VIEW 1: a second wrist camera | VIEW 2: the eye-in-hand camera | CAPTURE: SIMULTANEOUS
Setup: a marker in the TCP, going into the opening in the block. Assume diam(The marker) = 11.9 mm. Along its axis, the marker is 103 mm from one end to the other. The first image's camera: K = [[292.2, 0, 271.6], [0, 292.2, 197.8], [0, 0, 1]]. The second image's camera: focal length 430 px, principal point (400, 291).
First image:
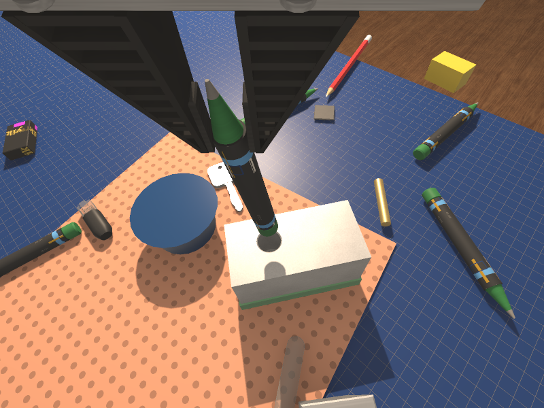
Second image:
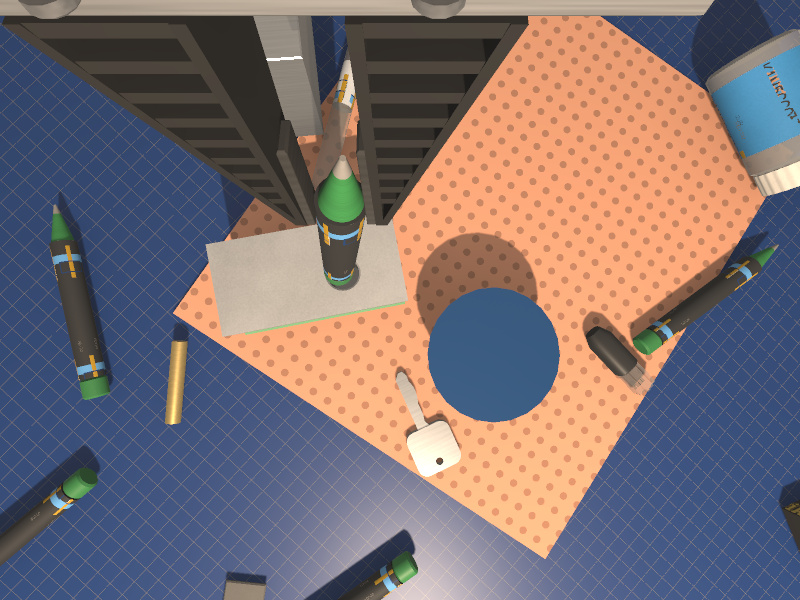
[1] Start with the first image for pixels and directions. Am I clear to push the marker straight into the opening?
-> Not yet. Swing the marker's upper end 6 deg right and 5 deg farther from the camera, pivoting on its leading end. Then slide it straight in.
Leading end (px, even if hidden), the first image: (268, 227)
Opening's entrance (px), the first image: (269, 240)
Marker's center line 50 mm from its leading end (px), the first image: (249, 182)
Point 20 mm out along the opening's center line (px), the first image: (266, 225)
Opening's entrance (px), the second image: (342, 273)
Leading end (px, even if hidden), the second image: (338, 271)
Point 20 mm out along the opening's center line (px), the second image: (339, 268)
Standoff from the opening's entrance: 16.0 mm
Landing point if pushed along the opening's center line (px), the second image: (341, 274)
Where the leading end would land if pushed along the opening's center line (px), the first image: (270, 239)
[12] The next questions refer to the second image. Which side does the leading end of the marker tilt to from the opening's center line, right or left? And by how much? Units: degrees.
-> Left, 5 deg
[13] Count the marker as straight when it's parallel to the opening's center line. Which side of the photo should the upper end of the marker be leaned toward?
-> The left.
